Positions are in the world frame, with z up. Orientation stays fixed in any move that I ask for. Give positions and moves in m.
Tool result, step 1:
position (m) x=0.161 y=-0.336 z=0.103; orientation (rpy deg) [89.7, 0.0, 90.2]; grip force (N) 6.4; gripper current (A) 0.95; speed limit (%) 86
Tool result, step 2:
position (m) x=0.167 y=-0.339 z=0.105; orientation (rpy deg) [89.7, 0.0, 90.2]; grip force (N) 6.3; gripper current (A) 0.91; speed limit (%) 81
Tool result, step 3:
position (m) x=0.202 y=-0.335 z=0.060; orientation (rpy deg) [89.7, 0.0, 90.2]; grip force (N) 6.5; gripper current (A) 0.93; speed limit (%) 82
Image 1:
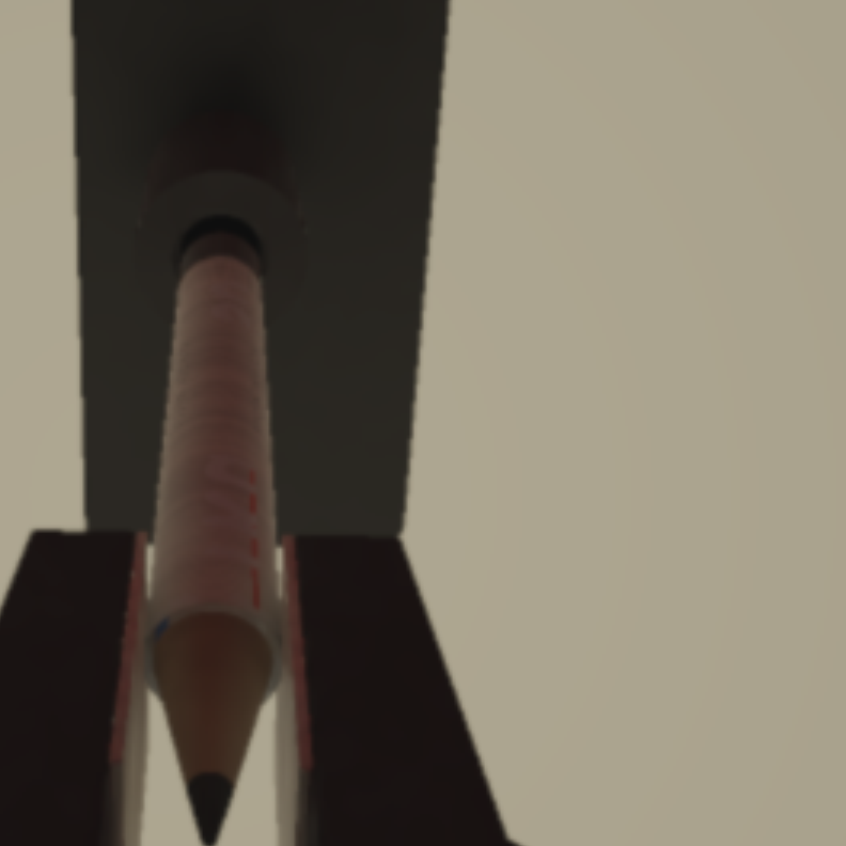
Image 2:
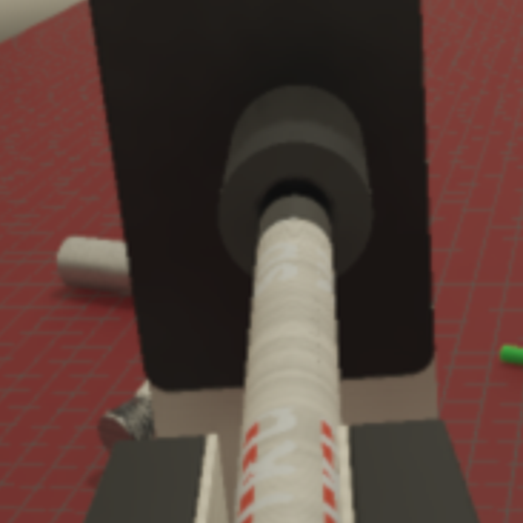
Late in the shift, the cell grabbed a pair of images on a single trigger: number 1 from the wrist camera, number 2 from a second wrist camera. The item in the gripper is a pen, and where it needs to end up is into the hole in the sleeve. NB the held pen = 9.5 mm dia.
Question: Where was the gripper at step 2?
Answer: x=0.167 y=-0.339 z=0.105
